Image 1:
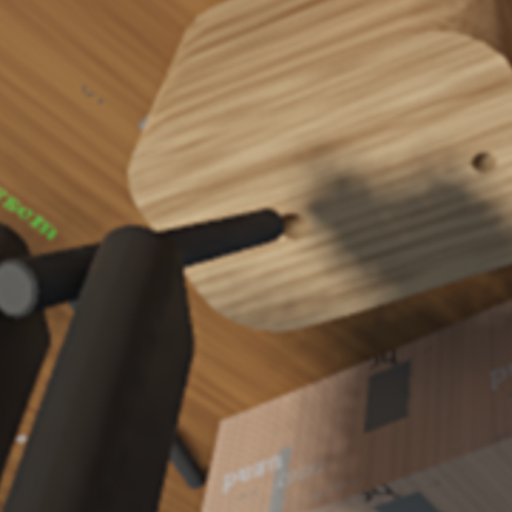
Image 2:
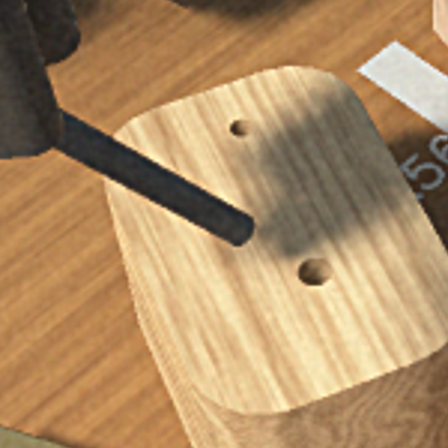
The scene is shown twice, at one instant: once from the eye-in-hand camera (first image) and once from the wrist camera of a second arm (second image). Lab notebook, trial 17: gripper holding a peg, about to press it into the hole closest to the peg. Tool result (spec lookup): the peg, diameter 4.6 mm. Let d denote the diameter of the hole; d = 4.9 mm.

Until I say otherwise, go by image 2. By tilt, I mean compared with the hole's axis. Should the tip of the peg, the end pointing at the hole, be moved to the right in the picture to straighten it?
No
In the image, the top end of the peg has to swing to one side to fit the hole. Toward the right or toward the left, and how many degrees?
Toward the right, 34.4°
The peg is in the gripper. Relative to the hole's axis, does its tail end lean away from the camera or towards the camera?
towards
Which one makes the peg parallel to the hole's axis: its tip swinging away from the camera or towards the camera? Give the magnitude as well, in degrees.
6.9° towards
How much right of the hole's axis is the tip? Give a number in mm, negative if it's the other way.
-8.8
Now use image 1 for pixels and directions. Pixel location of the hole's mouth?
[293, 226]
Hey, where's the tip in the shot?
[269, 225]
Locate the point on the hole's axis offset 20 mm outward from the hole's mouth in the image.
[273, 326]
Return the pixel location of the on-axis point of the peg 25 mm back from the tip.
[186, 246]
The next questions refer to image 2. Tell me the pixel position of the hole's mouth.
[315, 272]
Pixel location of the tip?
[243, 231]
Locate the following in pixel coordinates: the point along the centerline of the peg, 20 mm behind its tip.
[140, 174]
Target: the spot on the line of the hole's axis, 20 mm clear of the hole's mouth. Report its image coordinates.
[303, 178]
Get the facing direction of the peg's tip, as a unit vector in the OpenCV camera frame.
[0.55, 0.33, 0.76]
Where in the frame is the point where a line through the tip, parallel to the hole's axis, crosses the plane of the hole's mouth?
[250, 279]
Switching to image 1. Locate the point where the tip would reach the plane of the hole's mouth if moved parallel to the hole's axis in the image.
[280, 175]
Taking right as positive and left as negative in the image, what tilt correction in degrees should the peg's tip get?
-18.6°
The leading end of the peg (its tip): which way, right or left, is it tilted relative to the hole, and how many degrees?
Right, 18.6°
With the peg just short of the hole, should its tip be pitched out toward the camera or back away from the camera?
Out toward the camera
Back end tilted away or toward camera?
toward
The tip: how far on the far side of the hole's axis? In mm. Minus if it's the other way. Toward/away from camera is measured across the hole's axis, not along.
-8.2
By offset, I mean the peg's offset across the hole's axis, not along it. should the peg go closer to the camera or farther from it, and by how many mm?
farther from the camera, 8.2 mm
